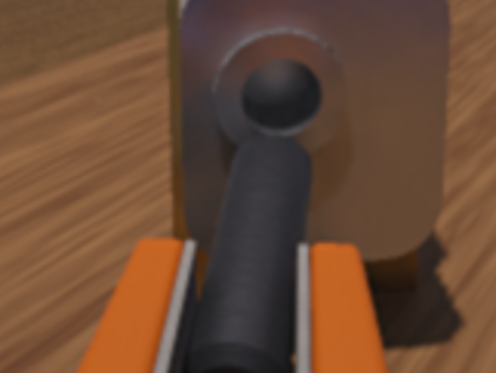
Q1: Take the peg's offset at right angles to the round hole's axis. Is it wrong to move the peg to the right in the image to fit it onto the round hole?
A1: No

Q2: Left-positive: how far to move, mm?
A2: -4.7 mm

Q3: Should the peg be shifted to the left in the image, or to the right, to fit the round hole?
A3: It should be shifted to the right.

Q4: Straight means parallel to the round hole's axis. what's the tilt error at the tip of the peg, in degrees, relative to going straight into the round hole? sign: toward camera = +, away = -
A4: +8°

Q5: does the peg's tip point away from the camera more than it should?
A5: no

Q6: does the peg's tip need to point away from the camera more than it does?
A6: yes

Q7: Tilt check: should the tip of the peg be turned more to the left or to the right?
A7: left

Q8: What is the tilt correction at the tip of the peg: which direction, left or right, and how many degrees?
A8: Left, 14°

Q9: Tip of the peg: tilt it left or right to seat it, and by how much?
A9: Left by 14°

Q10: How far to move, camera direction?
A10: 10.3 mm toward the camera.
